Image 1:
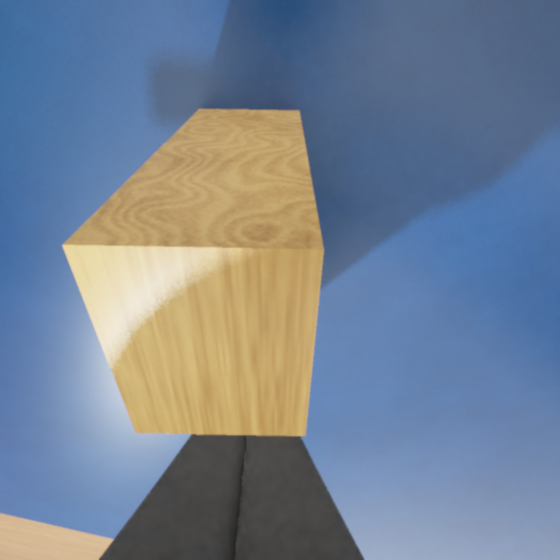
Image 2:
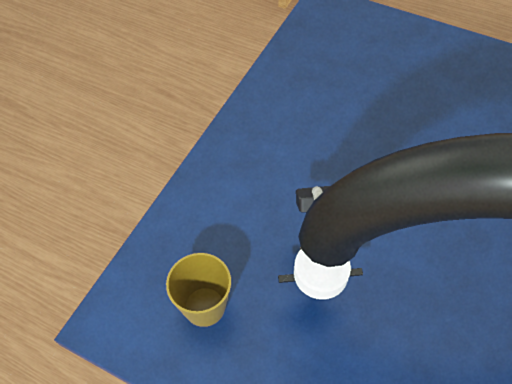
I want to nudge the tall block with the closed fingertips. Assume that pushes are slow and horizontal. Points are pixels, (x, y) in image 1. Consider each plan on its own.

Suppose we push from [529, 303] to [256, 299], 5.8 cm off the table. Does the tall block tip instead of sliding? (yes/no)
yes

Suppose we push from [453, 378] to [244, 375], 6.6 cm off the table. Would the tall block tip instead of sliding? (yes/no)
yes
